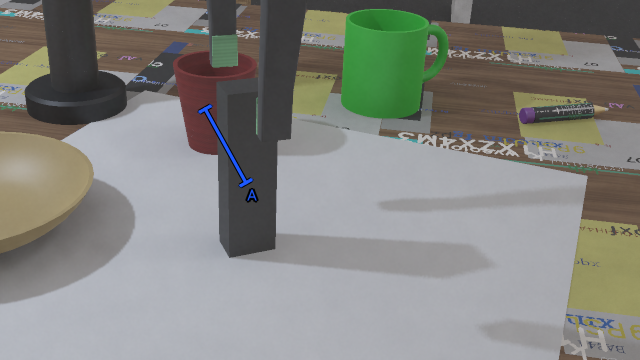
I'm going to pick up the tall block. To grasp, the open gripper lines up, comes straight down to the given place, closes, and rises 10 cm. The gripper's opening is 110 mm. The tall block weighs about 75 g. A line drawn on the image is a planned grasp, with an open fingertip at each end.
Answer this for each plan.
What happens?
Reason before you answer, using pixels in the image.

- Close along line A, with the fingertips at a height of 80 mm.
Open fingertips: [205, 109] and [245, 182]
Way in: clear.
The fingers overlap it by 35 mm from their tips.
Width at the pads: 22 mm
Once gripped, the pads press on it head-on.
Weight: about 75 g
Center of mass: [247, 169], 14 mm horizontally from the middle of where it's gripped
The pads can hold that.
Answer: It's held firmly, and lifts cleanly.
